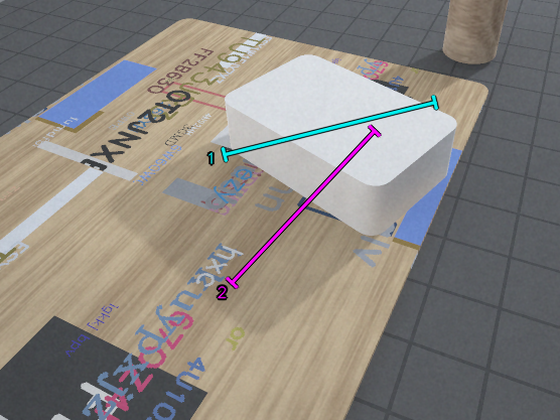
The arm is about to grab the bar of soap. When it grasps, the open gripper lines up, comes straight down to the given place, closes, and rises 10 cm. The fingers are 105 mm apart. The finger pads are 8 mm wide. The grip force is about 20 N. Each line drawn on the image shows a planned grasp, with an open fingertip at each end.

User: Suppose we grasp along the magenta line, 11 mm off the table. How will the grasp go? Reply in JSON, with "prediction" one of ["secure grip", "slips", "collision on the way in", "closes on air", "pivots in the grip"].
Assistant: {"prediction": "collision on the way in"}
